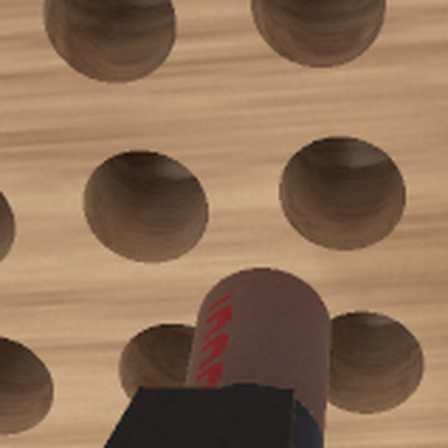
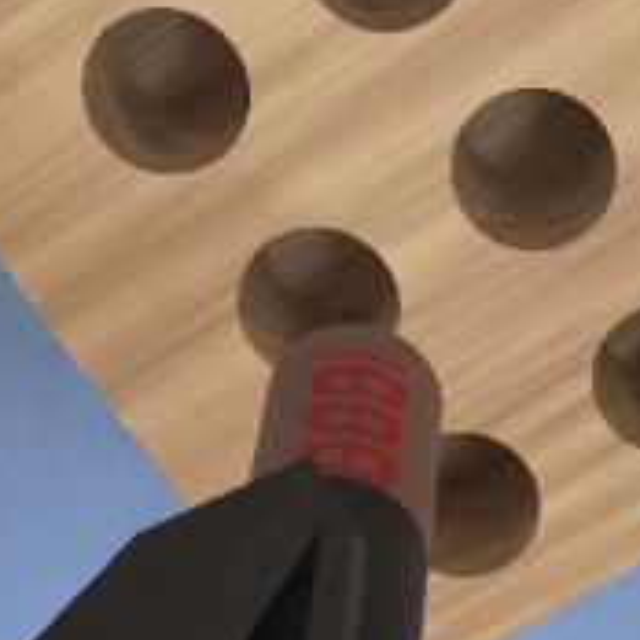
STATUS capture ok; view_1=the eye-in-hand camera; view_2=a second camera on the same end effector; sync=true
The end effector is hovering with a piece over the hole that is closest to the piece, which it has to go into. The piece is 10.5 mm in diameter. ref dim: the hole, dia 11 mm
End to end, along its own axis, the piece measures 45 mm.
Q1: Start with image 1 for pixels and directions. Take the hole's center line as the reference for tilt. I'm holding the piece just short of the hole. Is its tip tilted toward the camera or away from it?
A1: Away from the camera.

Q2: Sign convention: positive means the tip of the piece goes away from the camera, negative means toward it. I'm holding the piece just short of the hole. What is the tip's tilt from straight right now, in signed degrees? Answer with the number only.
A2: 6
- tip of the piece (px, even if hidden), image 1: [264, 327]
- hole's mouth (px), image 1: [342, 194]
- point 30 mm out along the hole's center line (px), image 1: [316, 386]
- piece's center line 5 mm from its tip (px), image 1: [260, 356]
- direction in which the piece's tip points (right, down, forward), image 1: [0.01, -0.55, 0.84]
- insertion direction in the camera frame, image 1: [0.05, -0.62, 0.78]
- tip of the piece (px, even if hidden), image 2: [355, 400]
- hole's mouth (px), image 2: [318, 306]
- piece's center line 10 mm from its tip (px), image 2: [343, 480]
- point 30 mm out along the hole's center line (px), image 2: [272, 477]
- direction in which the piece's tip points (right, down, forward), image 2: [0.01, -0.55, 0.84]
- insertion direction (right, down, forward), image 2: [0.02, -0.46, 0.89]
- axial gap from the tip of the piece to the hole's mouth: 22.4 mm
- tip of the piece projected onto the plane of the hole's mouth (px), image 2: [381, 280]
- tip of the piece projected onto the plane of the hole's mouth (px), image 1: [288, 189]
